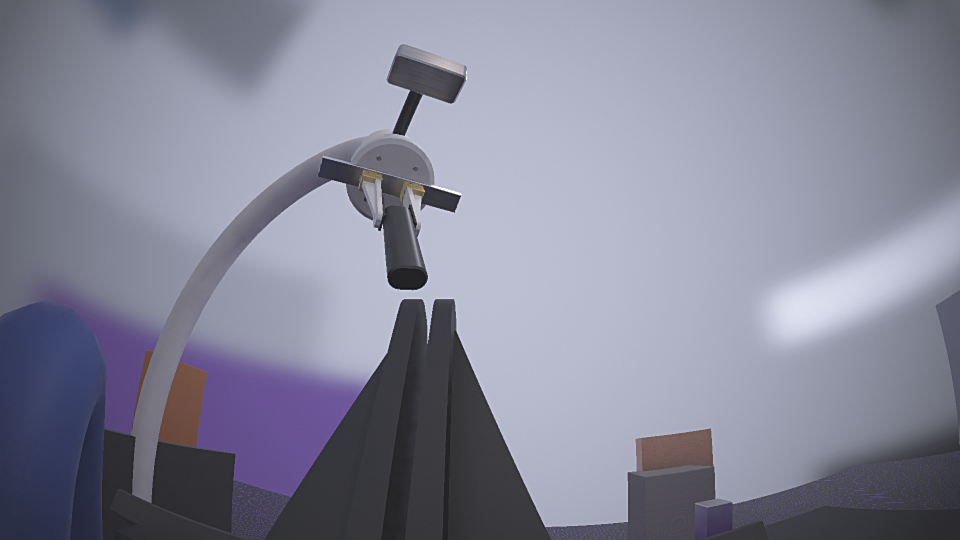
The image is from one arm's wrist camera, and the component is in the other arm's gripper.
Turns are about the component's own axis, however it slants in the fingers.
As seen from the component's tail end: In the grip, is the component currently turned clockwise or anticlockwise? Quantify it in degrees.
clockwise, 10.6 degrees

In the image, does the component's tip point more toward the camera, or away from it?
toward

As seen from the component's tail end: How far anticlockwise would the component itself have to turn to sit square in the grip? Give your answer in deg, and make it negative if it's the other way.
10.6

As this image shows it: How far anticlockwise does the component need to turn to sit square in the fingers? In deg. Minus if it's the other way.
-10.6

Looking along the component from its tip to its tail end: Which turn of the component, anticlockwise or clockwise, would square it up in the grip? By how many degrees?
clockwise, 10.6 degrees
